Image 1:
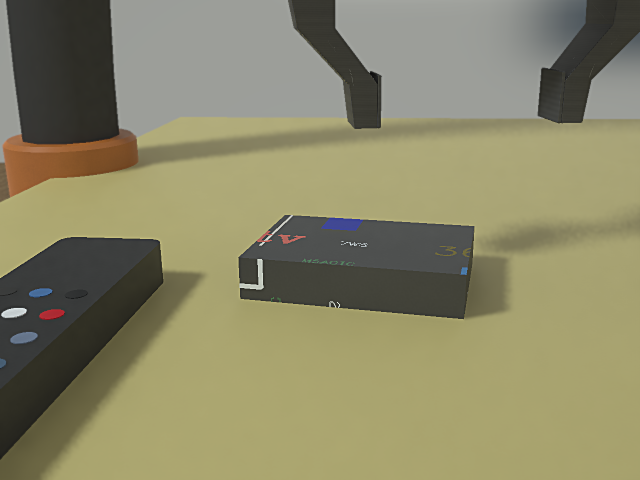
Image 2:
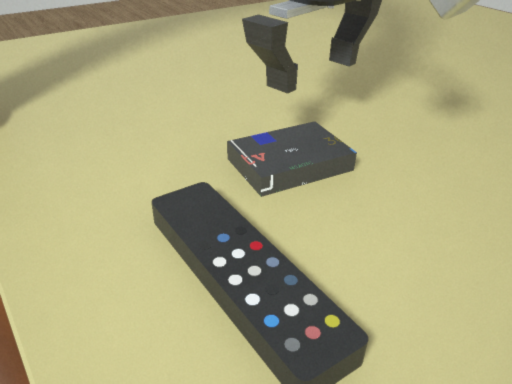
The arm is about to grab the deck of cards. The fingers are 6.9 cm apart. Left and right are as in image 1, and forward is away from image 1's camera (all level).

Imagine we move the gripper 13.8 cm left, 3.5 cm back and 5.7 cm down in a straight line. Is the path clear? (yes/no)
no
